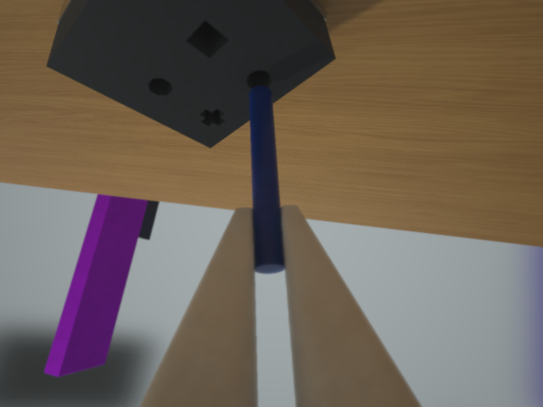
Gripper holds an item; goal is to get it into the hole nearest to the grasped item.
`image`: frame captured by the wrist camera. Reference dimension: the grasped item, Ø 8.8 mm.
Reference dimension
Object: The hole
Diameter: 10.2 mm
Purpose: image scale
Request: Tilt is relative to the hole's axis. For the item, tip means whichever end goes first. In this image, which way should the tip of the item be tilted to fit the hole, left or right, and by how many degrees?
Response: Left, 3 degrees
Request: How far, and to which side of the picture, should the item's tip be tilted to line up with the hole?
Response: 3° to the left
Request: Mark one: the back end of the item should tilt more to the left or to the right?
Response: right
